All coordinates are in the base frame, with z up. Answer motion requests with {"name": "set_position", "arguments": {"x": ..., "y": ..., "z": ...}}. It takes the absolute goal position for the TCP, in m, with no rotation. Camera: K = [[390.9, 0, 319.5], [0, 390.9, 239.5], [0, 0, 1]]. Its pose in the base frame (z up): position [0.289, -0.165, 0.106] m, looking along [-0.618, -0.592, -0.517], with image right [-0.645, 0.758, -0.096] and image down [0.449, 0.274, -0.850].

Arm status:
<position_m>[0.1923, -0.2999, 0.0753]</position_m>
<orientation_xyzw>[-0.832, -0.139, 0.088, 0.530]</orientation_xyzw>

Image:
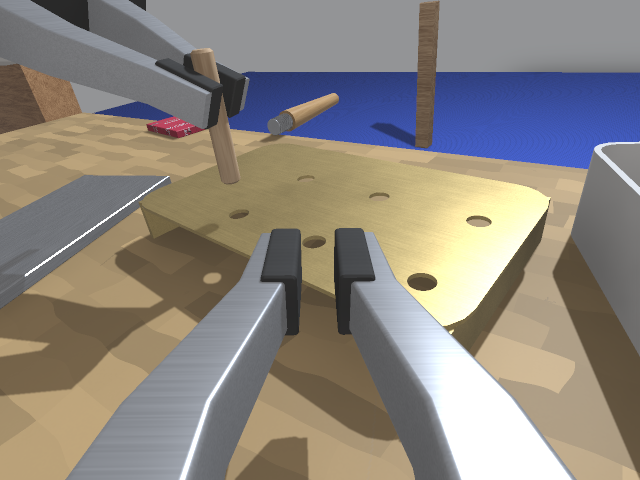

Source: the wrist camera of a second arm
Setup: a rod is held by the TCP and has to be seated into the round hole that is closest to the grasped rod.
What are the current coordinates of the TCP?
[0.1923, -0.2999, 0.0753]
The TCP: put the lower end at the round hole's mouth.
{"name": "set_position", "arguments": {"x": 0.1923, "y": -0.2999, "z": 0.0589}}
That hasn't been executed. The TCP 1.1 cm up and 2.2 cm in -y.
{"name": "set_position", "arguments": {"x": 0.1923, "y": -0.3219, "z": 0.0863}}
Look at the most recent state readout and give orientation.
[-0.832, -0.139, 0.088, 0.530]
